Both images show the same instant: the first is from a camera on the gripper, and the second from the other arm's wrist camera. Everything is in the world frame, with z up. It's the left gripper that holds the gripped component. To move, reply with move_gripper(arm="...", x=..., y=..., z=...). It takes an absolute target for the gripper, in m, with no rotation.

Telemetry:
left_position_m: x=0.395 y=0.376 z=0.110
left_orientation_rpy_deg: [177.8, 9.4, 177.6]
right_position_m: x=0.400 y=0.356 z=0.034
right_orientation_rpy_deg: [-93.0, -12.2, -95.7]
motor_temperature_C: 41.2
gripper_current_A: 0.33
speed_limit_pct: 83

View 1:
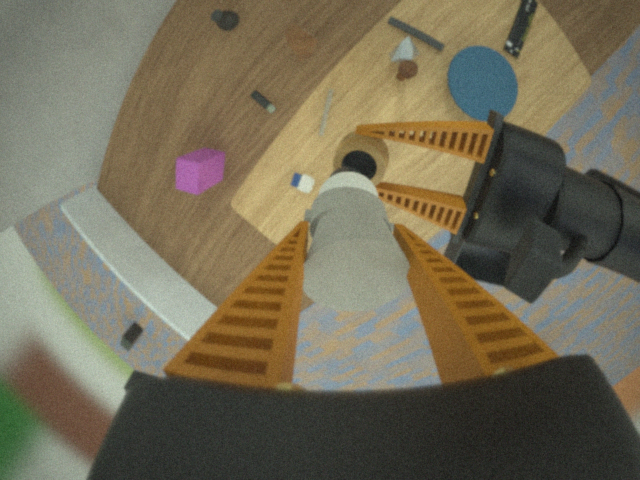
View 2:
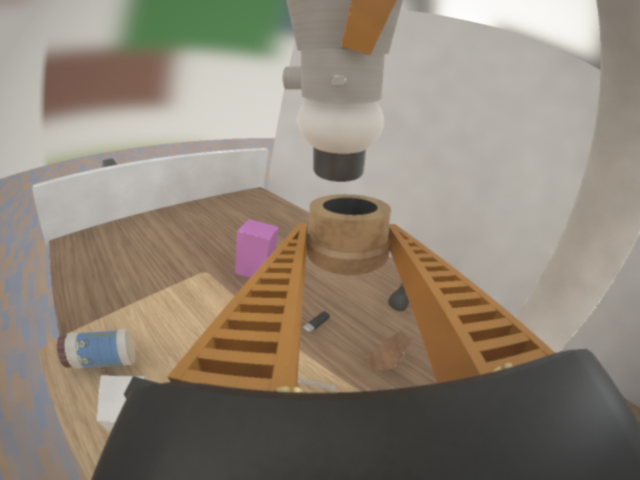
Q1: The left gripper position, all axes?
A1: x=0.395 y=0.376 z=0.110
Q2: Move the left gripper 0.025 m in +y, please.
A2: move_gripper(arm="left", x=0.395, y=0.401, z=0.110)
